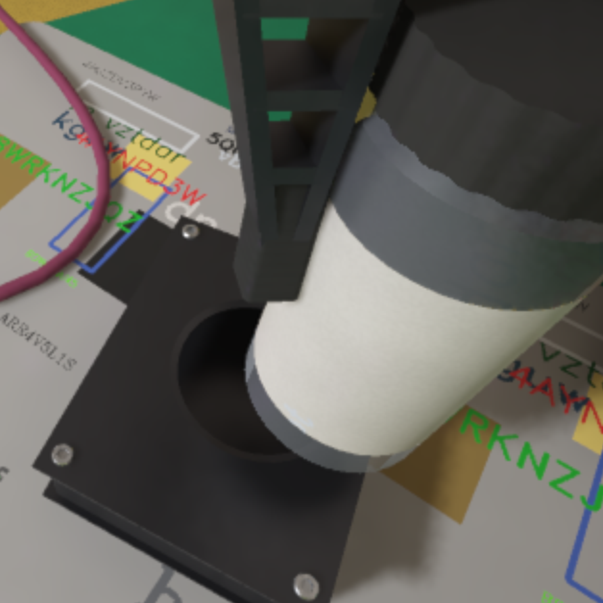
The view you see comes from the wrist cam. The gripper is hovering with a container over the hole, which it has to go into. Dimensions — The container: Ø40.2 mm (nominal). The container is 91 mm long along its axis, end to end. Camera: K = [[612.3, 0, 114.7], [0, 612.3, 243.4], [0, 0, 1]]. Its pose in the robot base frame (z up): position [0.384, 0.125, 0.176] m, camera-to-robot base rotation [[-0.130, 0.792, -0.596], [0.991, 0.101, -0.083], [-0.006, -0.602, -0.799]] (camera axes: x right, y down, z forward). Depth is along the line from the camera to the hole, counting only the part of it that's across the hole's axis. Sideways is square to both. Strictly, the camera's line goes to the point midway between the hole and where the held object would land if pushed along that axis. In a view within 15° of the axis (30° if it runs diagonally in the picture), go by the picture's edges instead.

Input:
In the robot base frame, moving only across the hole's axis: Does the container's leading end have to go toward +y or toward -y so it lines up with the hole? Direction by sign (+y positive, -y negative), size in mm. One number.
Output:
-13.6
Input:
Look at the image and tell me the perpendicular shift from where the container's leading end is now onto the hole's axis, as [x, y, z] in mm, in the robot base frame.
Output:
[-9.7, -13.6, 0.0]
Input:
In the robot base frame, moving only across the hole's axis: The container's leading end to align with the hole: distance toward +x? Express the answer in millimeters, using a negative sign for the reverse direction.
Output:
-9.7
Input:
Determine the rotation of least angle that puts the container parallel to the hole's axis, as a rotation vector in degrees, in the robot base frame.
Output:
[2, 2, 0]
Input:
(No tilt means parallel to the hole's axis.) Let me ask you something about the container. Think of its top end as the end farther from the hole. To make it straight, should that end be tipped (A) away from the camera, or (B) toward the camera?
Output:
B
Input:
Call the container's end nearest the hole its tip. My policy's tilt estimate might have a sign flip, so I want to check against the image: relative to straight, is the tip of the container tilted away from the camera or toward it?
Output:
The tip is tilted toward the camera.
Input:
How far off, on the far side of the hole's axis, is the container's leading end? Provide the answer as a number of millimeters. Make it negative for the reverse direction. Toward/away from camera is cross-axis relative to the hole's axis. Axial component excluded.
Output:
-2.7
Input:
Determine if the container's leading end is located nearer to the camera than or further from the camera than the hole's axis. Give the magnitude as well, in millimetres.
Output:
nearer, 2.7 mm
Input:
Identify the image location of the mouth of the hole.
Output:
(257, 374)
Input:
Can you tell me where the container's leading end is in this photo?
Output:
(332, 386)
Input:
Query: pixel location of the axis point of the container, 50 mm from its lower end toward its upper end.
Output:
(425, 250)
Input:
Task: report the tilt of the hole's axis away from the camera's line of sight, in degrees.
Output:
28°
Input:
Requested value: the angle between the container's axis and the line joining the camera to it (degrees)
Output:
33°
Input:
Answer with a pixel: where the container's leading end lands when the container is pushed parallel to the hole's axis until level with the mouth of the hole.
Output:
(312, 415)
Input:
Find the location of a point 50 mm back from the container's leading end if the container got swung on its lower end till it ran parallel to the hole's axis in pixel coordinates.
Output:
(417, 258)
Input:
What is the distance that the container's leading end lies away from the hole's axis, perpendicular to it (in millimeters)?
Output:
16.7 mm
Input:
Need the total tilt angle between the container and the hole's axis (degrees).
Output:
3°
